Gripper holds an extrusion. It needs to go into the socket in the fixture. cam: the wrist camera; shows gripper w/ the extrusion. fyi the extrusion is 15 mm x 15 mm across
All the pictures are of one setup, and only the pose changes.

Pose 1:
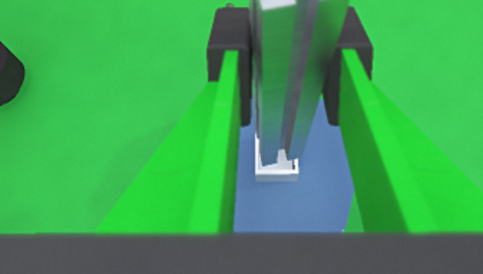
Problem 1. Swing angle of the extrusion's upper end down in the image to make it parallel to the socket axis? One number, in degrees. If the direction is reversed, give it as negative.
-2

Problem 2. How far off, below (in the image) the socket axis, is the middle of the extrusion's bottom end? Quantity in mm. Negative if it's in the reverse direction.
3

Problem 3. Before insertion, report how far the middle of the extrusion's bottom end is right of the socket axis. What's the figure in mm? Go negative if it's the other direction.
0

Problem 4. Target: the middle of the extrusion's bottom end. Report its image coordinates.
[277, 140]

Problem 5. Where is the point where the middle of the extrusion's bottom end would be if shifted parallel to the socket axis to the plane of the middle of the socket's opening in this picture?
[276, 158]

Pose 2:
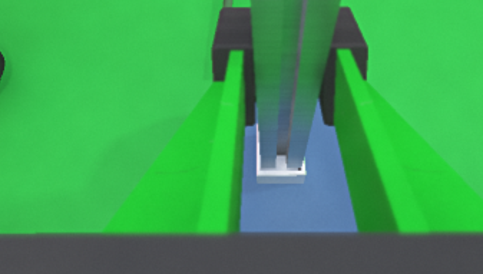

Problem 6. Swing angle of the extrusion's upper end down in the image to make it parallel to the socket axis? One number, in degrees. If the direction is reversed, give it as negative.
0

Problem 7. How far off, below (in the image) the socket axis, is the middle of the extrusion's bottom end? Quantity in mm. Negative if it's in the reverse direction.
0

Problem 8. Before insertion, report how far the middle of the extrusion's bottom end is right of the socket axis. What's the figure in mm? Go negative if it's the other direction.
0

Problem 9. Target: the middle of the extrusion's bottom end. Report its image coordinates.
[280, 146]

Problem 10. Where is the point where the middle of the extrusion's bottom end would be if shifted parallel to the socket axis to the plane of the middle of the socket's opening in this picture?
[280, 148]

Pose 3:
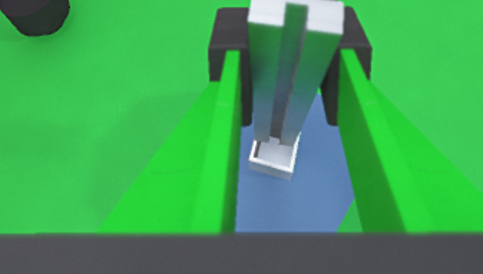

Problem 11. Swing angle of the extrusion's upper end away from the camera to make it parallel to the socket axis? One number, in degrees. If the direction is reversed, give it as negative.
7

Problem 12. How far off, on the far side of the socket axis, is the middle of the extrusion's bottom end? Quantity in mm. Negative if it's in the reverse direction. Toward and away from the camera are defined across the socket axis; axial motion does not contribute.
3

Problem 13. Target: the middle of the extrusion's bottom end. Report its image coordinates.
[276, 122]

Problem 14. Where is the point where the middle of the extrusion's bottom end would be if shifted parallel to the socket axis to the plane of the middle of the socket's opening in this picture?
[275, 136]
